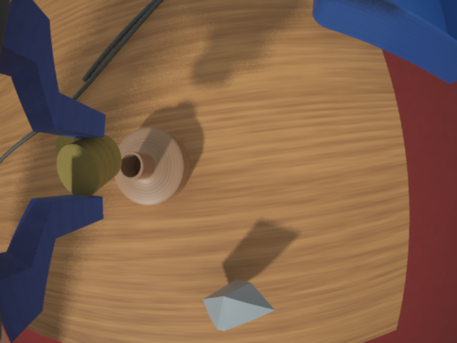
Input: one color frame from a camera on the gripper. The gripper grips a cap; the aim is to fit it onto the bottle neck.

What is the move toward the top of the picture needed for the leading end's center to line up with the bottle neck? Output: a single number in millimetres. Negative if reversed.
-2.9
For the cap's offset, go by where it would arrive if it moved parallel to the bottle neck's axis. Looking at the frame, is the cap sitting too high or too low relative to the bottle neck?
Too high
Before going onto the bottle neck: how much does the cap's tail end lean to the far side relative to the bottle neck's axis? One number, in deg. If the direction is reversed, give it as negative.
-2
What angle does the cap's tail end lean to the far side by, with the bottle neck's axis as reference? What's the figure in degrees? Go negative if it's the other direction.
-2
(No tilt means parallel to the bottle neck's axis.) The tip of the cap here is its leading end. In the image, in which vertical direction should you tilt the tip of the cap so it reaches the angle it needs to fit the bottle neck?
Down
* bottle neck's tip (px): (130, 165)
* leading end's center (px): (101, 156)
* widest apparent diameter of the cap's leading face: 48 px
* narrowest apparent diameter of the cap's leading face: 37 px
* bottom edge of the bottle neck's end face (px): (129, 180)
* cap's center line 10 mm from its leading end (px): (87, 165)
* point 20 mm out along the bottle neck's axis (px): (107, 164)
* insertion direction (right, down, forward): [0.06, 0.02, 1.00]
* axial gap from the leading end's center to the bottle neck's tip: 23.4 mm
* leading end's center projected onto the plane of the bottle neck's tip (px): (129, 159)
